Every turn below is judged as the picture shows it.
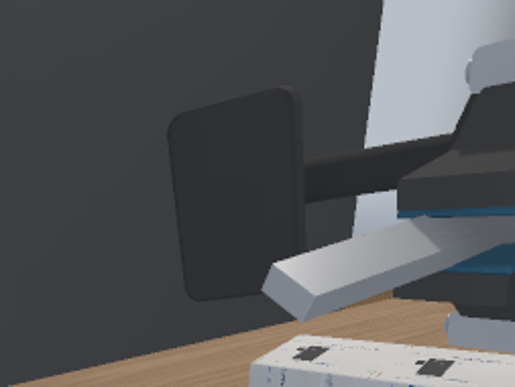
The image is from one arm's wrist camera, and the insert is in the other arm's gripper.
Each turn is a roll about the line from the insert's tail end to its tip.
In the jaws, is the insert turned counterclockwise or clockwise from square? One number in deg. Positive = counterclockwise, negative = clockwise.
-29.1

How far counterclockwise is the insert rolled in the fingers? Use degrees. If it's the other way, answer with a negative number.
-29.1
